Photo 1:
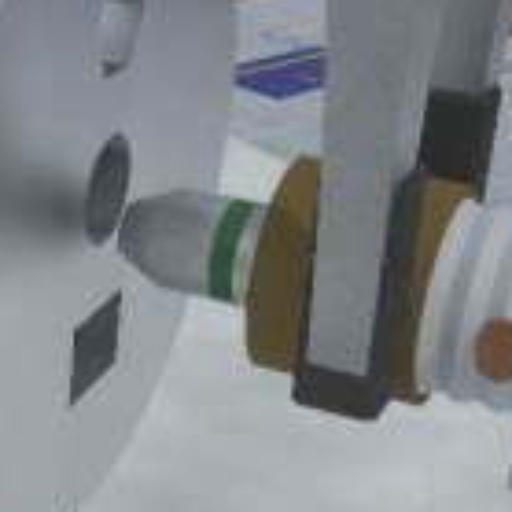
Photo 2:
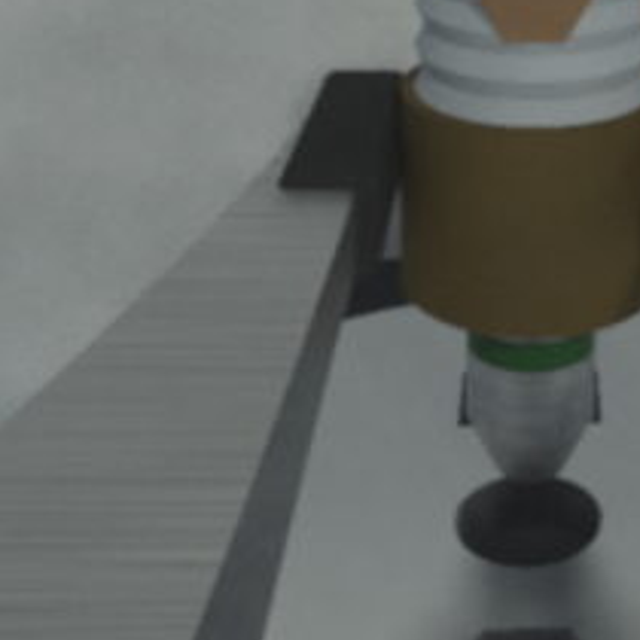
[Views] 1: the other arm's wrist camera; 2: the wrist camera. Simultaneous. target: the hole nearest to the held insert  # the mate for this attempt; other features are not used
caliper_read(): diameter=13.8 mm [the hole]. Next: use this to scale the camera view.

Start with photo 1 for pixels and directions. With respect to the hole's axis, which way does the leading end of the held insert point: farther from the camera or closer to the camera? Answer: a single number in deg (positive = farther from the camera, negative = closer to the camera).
2
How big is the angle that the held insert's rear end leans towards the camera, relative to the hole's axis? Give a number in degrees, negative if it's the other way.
2
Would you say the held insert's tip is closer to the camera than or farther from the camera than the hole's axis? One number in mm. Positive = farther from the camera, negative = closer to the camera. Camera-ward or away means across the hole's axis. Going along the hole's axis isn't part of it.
1.4
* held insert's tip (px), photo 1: [128, 228]
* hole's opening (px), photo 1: [108, 190]
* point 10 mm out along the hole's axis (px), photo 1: [187, 206]
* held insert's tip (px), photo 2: [529, 461]
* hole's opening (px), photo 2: [528, 518]
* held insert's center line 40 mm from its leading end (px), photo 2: [534, 54]
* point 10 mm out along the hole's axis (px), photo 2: [526, 416]
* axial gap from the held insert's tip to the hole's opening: 3.0 mm
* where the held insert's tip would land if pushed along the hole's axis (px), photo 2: [530, 490]
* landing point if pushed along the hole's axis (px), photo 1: [105, 223]
